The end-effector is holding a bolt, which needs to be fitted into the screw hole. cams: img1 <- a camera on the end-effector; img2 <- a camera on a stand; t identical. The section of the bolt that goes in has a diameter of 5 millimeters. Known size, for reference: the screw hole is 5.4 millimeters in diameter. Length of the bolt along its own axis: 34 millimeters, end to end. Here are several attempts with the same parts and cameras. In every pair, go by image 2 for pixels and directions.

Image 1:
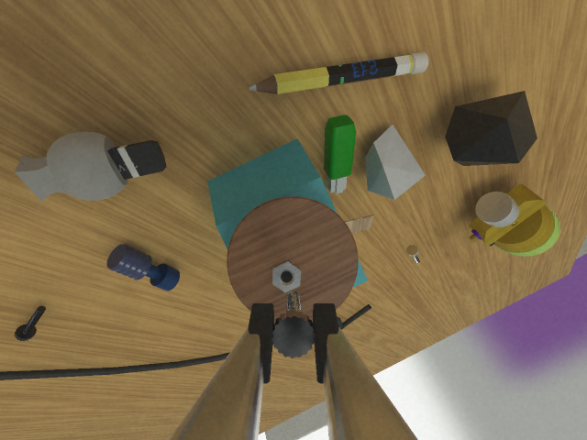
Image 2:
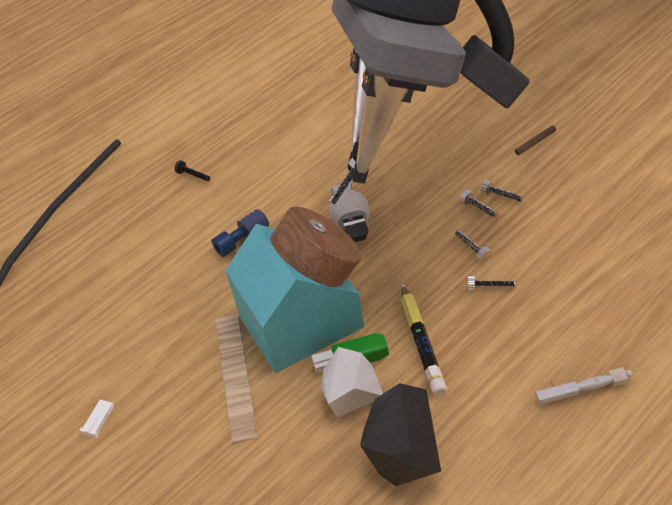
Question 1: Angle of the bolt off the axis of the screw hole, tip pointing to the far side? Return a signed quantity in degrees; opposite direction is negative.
0
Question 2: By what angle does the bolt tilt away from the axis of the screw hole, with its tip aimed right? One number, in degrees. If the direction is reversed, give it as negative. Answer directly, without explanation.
0
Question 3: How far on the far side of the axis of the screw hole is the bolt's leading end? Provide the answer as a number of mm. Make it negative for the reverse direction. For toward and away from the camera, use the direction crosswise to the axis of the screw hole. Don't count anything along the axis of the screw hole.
-3.8
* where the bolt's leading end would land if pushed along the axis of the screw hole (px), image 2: (316, 225)

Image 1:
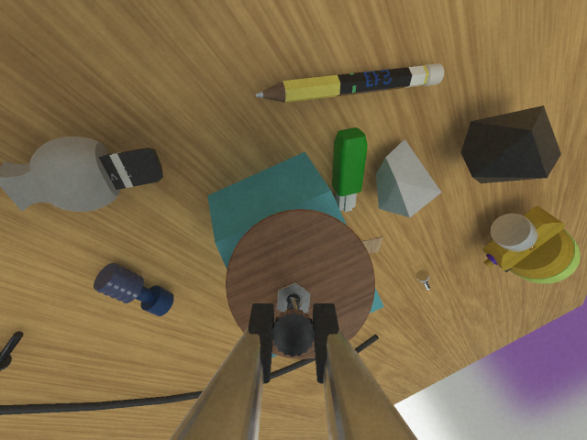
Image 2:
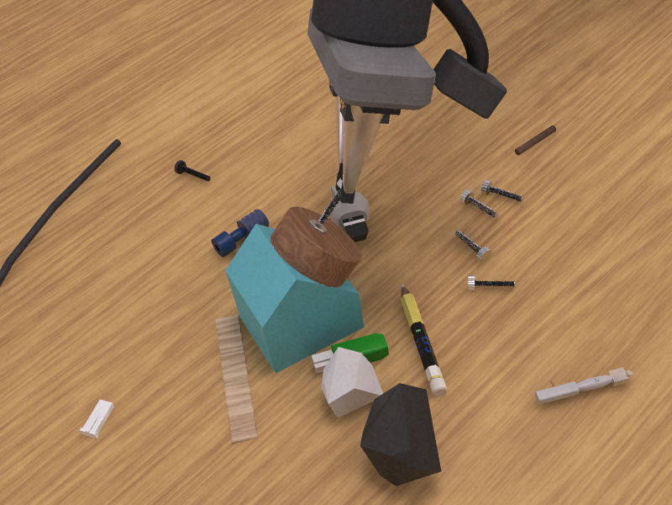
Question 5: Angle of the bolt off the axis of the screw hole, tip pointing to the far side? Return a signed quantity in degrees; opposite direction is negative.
0
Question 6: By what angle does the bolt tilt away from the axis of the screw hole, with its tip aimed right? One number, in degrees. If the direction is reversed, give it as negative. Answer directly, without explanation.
0
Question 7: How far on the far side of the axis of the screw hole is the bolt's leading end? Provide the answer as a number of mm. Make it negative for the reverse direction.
0.0
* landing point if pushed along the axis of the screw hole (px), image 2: (318, 225)

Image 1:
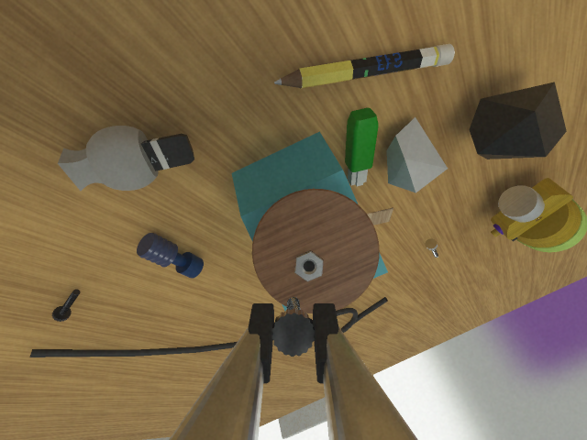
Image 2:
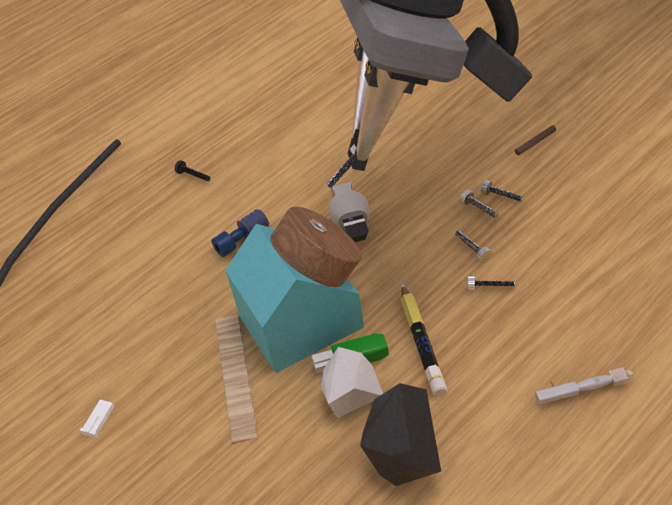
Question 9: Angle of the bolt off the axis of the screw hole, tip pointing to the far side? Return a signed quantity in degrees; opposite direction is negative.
0
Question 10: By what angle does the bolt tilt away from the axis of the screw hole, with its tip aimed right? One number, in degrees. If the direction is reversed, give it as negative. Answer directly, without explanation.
-7
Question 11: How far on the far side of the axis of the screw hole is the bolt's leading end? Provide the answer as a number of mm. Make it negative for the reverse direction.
2.8
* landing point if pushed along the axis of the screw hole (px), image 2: (308, 216)

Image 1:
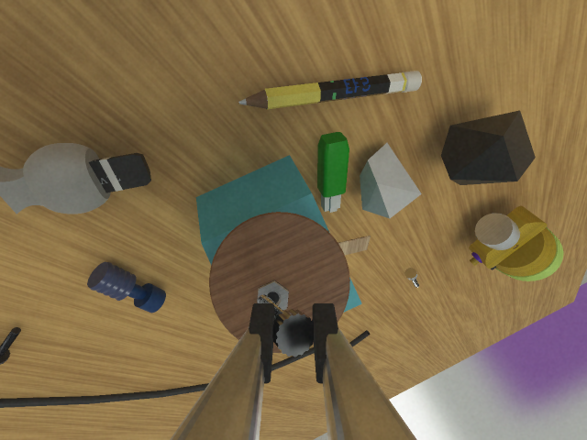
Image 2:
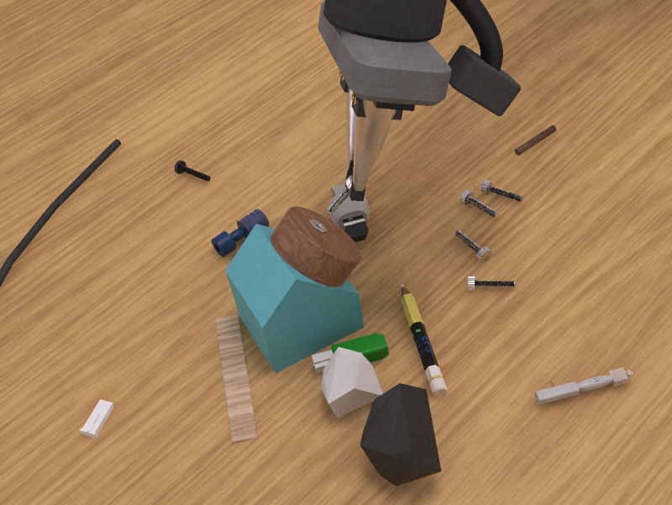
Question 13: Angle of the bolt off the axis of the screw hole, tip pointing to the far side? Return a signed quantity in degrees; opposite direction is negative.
21
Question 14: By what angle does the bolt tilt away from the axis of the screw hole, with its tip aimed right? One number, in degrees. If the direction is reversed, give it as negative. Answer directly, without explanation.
-6
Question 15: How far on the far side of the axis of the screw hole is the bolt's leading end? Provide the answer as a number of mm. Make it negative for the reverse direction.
3.5
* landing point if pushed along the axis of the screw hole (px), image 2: (320, 224)
